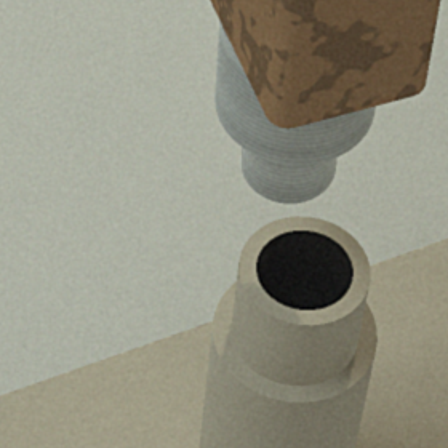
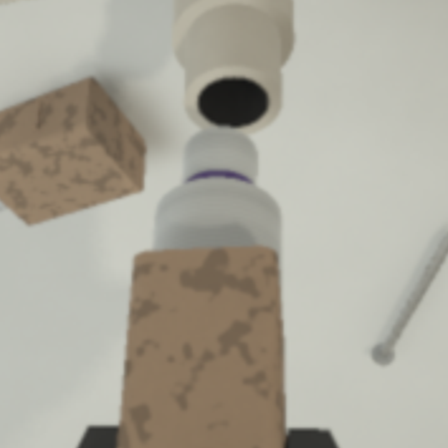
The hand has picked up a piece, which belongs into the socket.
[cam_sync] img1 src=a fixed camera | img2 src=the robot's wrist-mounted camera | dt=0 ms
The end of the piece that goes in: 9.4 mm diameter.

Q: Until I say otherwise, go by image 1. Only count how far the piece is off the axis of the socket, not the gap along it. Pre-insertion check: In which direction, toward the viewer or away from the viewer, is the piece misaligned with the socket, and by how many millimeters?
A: Away from the viewer, 3 mm

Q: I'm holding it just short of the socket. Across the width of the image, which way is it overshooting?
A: To the left.

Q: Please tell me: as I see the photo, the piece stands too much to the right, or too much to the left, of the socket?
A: Too much to the left

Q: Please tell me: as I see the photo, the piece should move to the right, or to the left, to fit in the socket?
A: To the right
